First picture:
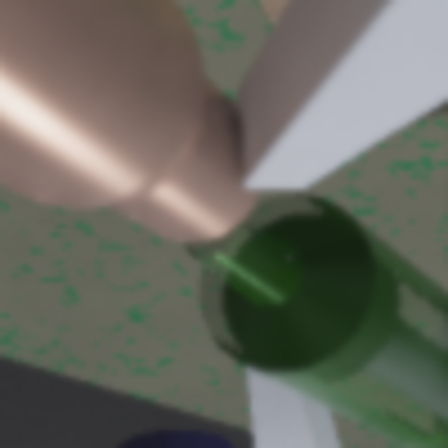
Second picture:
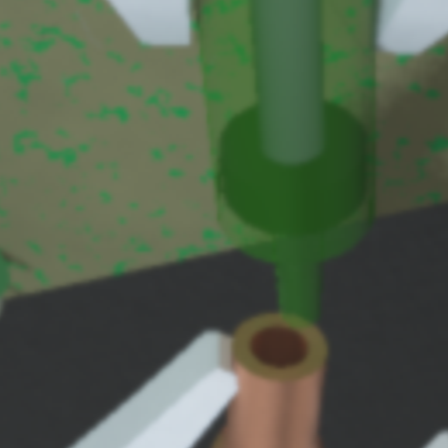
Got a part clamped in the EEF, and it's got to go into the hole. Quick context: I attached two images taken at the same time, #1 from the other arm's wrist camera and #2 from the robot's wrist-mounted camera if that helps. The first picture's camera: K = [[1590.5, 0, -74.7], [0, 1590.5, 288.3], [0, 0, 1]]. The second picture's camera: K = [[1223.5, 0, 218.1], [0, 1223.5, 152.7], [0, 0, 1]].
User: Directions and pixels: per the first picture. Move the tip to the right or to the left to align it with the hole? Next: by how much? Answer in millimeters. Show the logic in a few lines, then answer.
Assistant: Tip at [206, 232], hole at [193, 168]
Gap along the axis ≈ 8.5 mm
Pushed straight in, it lands at [172, 210]
Its miss has a component of 23.2 px to the left
Scale that way ≈ 12.34 px/mm
Offset = 23.2 / 12.34 = 1.9 mm
Final answer: 1.9 mm right
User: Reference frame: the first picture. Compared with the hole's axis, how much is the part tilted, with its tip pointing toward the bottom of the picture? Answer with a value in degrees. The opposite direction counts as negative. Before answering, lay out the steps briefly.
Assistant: Tip at [206, 232]
50 mm back along its center line: [404, 359]
If it were straight, that would be at [351, 325]
The difference has a component of 38.5 px toward the bottom of the picture
At about 9.08 px/mm, that's 38.5 / 9.08 = 4.2 mm
Its back end leans asin(4.2 / 50) = 5° that way, so its tip points toward the top of the picture
Final answer: -5
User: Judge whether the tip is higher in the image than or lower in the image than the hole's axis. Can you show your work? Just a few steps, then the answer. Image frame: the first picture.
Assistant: Tip at [206, 232], hole at [193, 168]
Gap along the axis ≈ 8.5 mm
Pushed straight in, it lands at [172, 210]
Its miss has a component of 38.9 px toward the bottom of the picture
Scale that way ≈ 12.39 px/mm
Offset = 38.9 / 12.39 = 3.1 mm
Final answer: Lower
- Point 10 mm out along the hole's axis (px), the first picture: [232, 197]
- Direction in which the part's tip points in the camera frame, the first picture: [-0.56, -0.24, -0.79]
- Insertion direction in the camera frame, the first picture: [-0.47, -0.17, -0.86]
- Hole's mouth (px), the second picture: [279, 346]
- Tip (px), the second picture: [301, 313]
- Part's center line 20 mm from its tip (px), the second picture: [294, 184]
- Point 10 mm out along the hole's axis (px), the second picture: [284, 284]
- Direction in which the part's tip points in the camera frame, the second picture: [0.08, 0.76, 0.64]
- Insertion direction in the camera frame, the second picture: [-0.04, 0.81, 0.58]
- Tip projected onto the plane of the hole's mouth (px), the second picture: [295, 365]
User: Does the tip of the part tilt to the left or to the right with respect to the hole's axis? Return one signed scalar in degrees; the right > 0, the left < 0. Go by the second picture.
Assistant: 6
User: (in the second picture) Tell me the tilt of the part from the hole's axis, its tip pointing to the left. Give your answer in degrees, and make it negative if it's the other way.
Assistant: -6
